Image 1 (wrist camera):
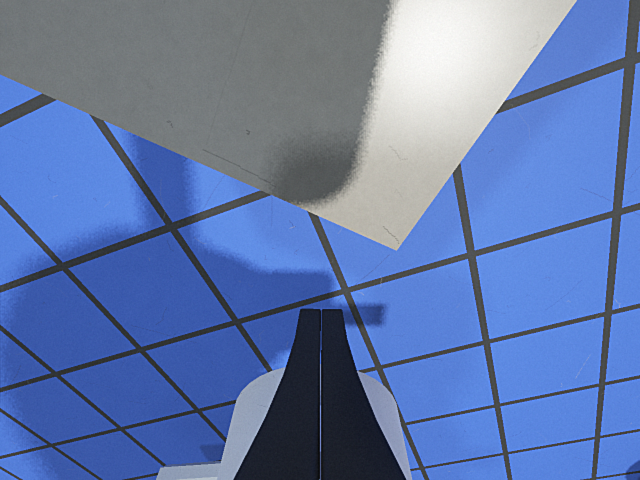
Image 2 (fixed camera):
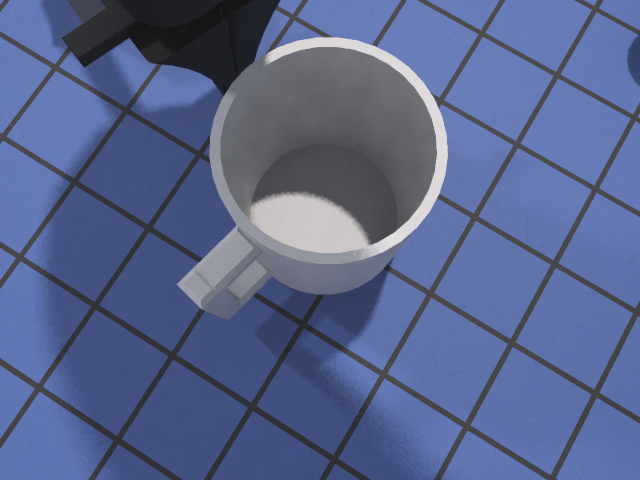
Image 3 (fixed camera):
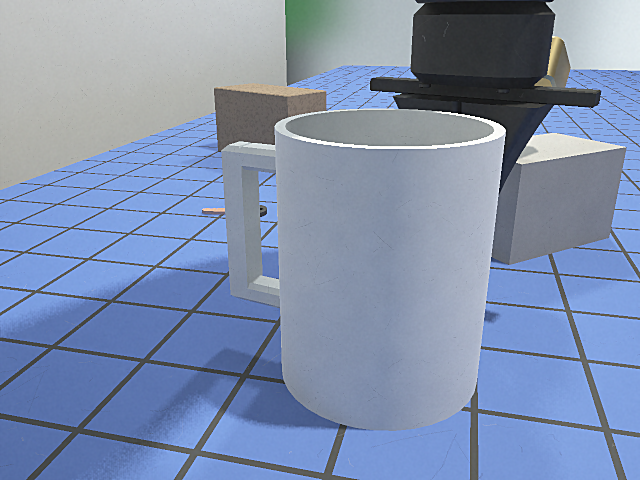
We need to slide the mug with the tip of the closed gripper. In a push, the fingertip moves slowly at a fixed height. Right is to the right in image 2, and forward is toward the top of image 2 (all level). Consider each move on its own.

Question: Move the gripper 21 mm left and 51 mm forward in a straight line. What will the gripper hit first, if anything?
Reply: The plastic block

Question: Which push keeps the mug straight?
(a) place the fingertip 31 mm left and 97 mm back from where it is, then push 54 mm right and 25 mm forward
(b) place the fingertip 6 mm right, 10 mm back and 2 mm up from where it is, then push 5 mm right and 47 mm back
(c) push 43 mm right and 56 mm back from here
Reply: (a)

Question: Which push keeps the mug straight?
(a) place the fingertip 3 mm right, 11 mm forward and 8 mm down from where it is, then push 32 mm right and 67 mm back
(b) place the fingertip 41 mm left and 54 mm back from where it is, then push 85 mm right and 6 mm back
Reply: (a)
